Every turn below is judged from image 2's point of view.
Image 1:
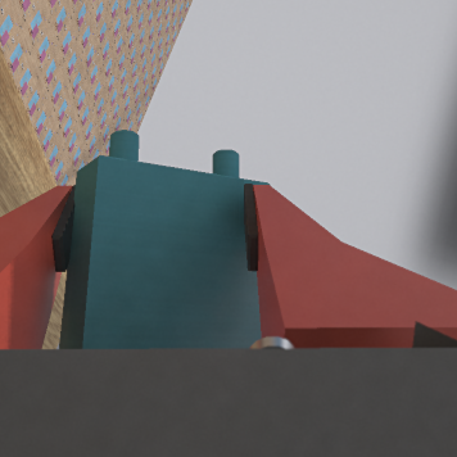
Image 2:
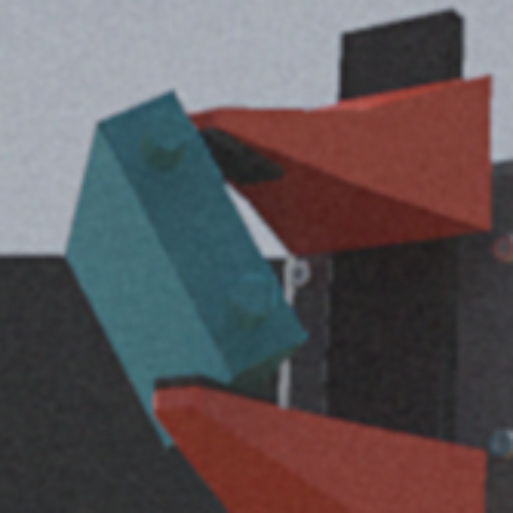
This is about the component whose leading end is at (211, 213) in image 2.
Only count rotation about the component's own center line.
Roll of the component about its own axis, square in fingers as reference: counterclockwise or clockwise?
counterclockwise
